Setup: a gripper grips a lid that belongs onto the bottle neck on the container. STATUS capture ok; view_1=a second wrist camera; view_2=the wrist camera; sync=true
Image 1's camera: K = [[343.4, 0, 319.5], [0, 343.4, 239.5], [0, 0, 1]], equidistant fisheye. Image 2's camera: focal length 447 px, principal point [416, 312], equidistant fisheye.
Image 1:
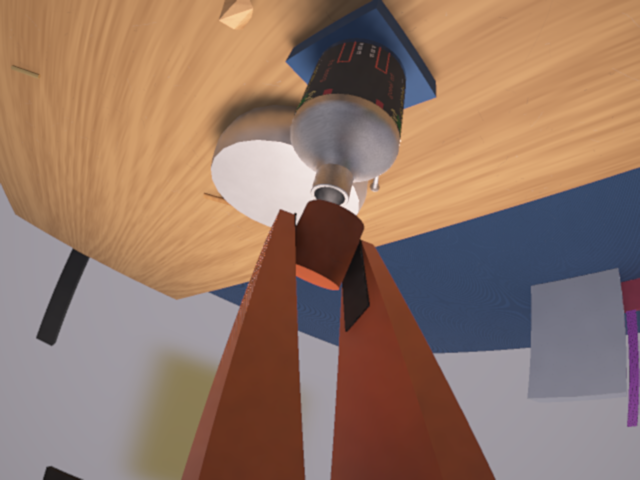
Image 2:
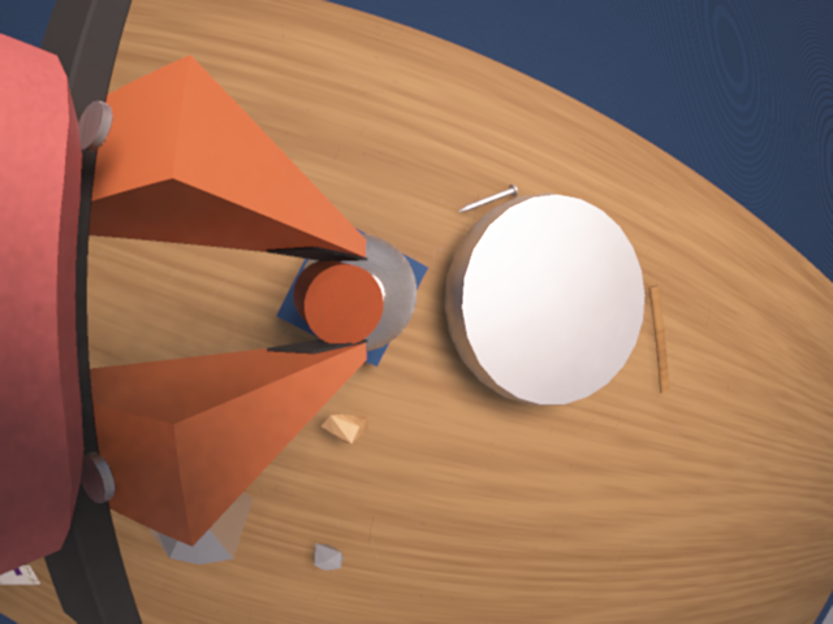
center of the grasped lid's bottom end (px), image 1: [335, 216]
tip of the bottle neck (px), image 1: [329, 196]
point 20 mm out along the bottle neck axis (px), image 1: [317, 244]
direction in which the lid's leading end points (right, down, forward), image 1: [0.40, -0.87, 0.28]
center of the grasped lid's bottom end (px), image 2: [327, 294]
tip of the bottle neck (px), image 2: [363, 294]
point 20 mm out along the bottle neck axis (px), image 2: [367, 295]
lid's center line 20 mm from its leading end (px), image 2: [343, 304]
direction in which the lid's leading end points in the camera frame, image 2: [-0.39, -0.17, 0.90]
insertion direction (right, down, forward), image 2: [-0.18, -0.06, 0.98]
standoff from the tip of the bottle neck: 1.40 cm
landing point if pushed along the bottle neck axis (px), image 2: [327, 293]
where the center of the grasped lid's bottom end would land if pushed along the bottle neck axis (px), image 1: [343, 182]
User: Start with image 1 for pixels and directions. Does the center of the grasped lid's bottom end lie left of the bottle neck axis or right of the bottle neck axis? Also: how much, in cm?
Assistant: right, 0.36 cm
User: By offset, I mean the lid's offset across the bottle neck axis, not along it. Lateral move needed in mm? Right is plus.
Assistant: -3.6 mm
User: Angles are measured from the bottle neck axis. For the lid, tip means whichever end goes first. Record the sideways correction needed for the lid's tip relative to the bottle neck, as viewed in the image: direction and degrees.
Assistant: Left, 9.8°
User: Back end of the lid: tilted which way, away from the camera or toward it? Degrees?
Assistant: Away from the camera, 10.3°
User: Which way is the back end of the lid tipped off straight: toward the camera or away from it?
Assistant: The back end is tipped away from the camera.
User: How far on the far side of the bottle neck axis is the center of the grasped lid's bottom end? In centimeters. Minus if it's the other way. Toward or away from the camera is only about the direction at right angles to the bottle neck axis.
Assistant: -1.08
